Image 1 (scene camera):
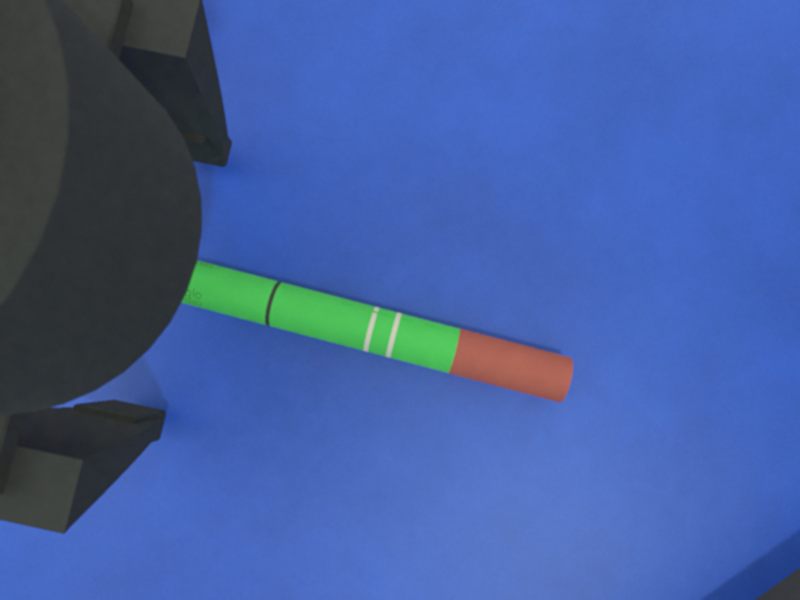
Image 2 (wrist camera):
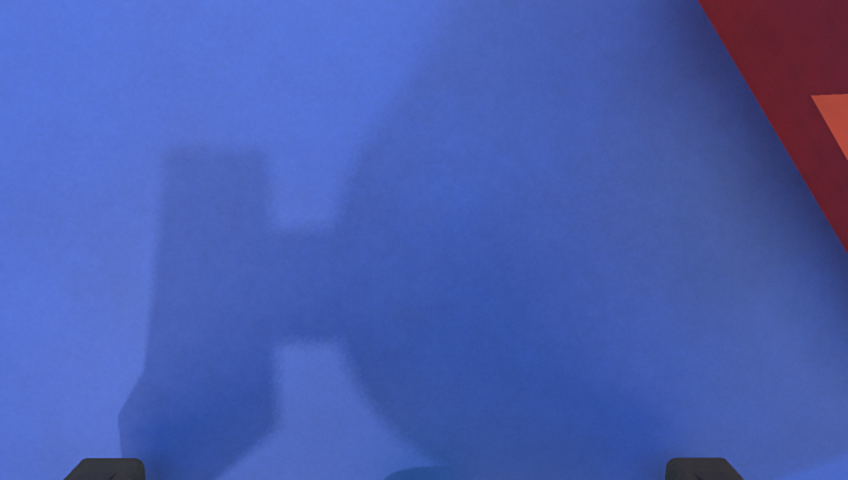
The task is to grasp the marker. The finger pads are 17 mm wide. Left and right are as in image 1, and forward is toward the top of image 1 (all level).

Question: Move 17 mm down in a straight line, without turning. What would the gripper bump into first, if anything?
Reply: The table
